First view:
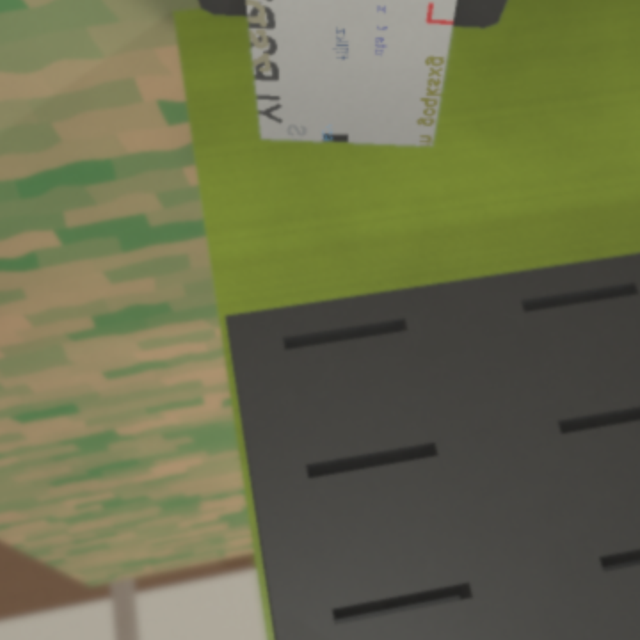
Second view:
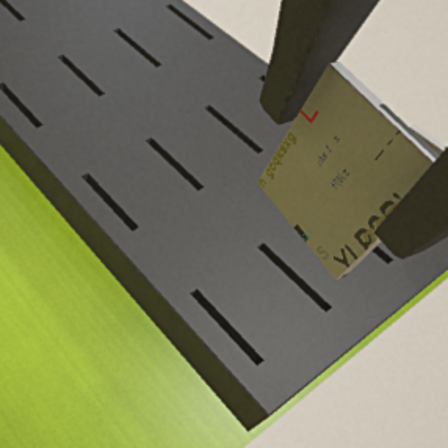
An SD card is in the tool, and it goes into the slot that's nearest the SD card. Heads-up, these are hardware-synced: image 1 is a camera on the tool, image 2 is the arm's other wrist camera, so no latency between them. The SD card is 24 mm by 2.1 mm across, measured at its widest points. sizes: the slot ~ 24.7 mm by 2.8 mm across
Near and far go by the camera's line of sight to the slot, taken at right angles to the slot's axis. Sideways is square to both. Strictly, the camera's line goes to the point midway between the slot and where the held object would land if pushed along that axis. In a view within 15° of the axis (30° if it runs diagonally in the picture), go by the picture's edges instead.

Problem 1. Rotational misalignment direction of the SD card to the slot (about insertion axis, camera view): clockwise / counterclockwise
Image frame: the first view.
clockwise
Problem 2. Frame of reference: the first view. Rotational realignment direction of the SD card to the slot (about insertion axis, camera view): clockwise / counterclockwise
counterclockwise
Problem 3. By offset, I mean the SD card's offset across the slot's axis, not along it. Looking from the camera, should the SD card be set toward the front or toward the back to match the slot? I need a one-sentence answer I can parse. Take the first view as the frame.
It should be set toward the front.
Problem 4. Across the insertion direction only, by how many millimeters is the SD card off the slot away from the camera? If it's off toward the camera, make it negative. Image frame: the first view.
+3.2 mm
